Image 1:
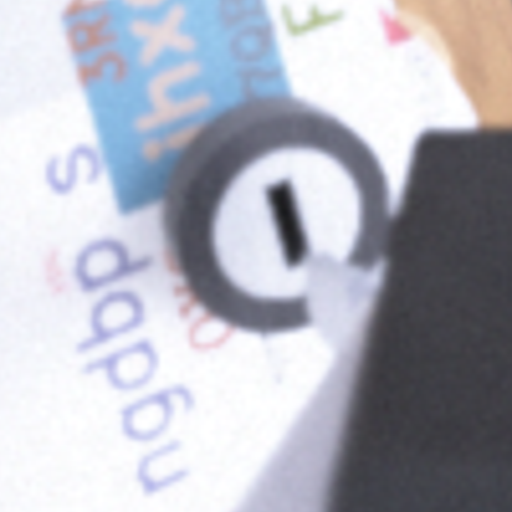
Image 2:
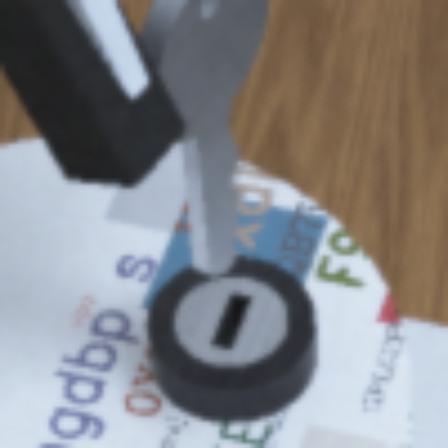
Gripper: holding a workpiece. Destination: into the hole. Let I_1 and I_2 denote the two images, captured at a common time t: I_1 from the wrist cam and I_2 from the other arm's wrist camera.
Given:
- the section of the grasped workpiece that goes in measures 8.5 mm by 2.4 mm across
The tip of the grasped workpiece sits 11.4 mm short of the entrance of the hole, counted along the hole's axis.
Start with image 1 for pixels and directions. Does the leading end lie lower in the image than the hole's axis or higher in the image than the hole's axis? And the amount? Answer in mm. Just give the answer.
0 mm

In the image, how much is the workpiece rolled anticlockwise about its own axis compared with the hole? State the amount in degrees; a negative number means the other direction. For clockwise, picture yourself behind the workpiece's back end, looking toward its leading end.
-16
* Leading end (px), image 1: (316, 266)
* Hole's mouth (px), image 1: (288, 223)
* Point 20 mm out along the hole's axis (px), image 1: (352, 299)
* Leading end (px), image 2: (221, 263)
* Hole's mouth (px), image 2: (231, 321)
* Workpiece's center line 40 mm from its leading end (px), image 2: (202, 37)
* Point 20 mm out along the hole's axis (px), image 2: (222, 219)
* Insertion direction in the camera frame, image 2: [0.02, 0.60, 0.80]
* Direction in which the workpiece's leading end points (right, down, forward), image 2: [0.02, 0.60, 0.80]
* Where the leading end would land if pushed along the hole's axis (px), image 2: (226, 320)
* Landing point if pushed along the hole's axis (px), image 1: (282, 226)
